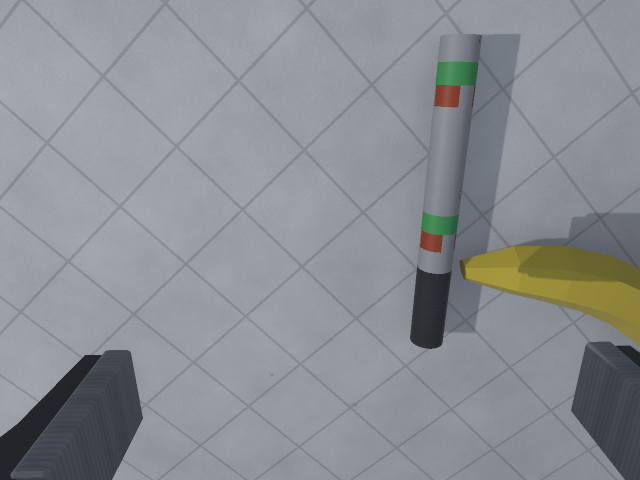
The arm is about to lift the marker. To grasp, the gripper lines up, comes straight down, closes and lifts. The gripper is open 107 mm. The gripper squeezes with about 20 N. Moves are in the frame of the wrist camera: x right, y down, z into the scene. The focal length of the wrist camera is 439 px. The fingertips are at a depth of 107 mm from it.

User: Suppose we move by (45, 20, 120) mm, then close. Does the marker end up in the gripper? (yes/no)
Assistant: yes

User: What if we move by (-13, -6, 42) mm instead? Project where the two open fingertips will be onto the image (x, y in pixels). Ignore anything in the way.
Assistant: (151, 325) and (467, 319)

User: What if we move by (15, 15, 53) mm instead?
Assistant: (239, 377) and (532, 371)
